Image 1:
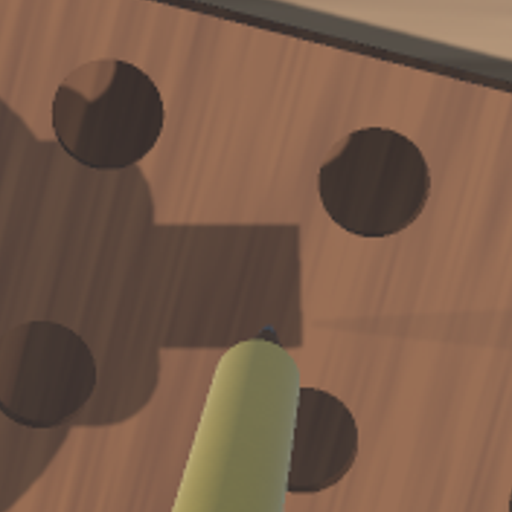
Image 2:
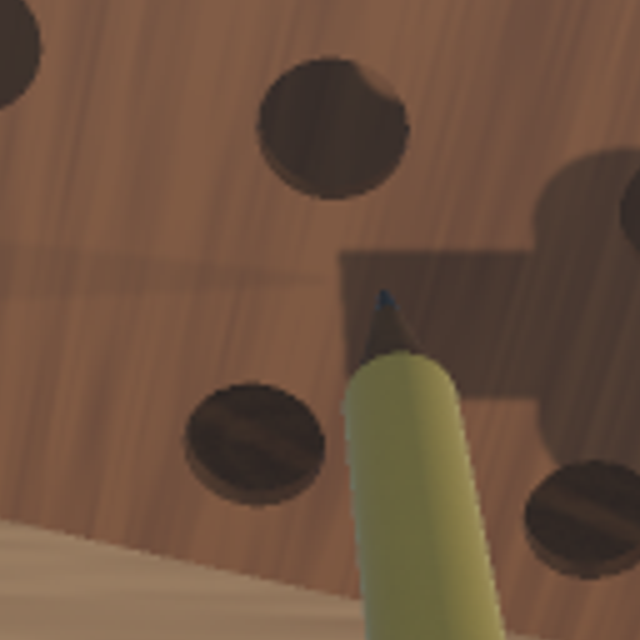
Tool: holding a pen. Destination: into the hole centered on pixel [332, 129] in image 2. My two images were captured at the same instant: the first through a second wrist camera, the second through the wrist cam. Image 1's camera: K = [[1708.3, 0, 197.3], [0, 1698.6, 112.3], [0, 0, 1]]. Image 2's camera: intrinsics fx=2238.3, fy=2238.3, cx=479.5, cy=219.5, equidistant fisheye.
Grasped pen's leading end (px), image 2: [384, 294]
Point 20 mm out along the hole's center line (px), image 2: [319, 212]
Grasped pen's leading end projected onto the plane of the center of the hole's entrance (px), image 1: [268, 323]

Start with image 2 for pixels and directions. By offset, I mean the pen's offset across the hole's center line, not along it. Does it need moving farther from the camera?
No.

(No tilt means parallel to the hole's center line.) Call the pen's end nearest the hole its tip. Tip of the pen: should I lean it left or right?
Right.

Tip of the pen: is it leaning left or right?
Left.
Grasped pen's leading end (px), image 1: [269, 328]

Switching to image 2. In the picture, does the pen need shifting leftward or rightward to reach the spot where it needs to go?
It needs shifting leftward.

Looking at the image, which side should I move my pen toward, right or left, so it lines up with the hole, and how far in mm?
Left, 7 mm
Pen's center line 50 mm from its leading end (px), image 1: [241, 451]
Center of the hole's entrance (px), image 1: [303, 440]
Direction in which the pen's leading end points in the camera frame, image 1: [0.10, -0.14, 0.99]
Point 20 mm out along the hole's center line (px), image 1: [313, 487]
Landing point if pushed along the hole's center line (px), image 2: [385, 280]
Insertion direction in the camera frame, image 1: [0.00, -0.10, 0.99]

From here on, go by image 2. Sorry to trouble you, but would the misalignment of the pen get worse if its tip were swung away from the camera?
Yes

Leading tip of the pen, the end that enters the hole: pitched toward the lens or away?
Away

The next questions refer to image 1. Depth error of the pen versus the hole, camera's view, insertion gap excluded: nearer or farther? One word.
nearer
